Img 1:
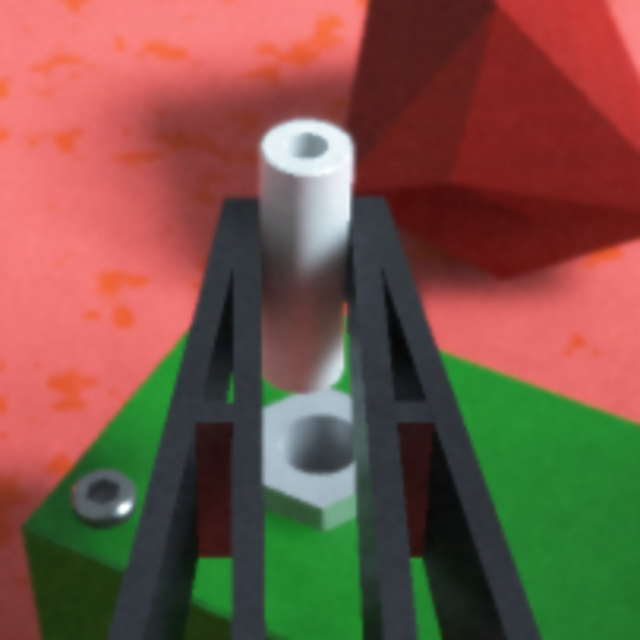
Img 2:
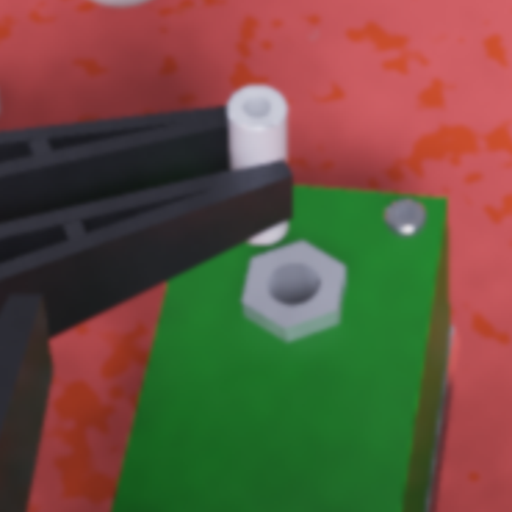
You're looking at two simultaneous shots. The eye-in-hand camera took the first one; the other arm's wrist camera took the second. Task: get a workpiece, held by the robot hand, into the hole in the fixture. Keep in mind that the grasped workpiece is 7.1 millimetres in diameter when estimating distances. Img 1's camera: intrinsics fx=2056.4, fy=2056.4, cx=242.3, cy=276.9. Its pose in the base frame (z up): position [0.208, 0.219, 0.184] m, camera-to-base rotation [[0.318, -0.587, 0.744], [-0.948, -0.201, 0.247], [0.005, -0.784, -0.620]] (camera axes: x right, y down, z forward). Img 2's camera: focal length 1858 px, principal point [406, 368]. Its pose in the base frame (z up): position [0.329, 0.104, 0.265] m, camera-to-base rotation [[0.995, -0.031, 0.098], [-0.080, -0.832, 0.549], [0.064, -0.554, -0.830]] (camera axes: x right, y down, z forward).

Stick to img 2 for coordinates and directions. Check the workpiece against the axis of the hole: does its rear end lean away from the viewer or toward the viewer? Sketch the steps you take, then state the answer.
If it were straight, the workpiece would be seen about 39° from end-on
It's seen about 38° from end-on
Its rear end leans 39 - 38 = 1° toward the viewer, so its tip points away from the viewer
=> toward
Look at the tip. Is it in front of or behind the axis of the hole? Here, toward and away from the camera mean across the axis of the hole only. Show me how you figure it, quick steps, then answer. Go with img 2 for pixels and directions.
Img 2: tip at [261, 222], hole at [293, 283]
Img 1: tip at [301, 365], hole at [320, 444]
Let g be the gap along the axis, d the offset away from img 2's camera, and s the offset to the right in img 2
s ≈ -3.2 mm
In img 2 it looks 8.6 mm out along the axis: 0.61 g + 0.79 d + 0.01 s = 8.6
In img 1 it looks -1.5 mm across the axis (right is positive): -0.97 d + 0.24 s = -1.5
Solving: g = 13.2 mm, d = 0.8 mm
=> behind
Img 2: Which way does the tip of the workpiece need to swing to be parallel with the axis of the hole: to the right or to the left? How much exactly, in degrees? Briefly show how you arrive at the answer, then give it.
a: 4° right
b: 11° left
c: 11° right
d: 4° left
Tip at [261, 222]
20 mm back along its center line: [257, 122]
If it were straight, that would be at [245, 120]
The difference has a component of 11.4 px to the right
At about 8.14 px/mm, that's 11.4 / 8.14 = 1.4 mm
Its rear end leans asin(1.4 / 20) = 4° that way, so its tip points to the left
=> a
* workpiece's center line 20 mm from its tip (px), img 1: [305, 175]
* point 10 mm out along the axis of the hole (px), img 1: [318, 366]
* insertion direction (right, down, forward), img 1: [0.04, 0.73, 0.68]
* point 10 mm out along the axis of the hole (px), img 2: [287, 238]
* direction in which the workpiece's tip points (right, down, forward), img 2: [-0.04, 0.55, 0.83]
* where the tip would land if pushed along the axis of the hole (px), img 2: [270, 283]
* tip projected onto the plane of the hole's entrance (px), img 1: [304, 469]
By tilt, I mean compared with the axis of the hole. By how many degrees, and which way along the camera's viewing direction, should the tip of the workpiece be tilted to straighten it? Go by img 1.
4° away from the camera
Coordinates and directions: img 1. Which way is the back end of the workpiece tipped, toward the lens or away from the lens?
Away from the lens
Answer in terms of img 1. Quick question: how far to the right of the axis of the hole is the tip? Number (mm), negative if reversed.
-1.5
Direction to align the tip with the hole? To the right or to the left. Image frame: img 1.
right
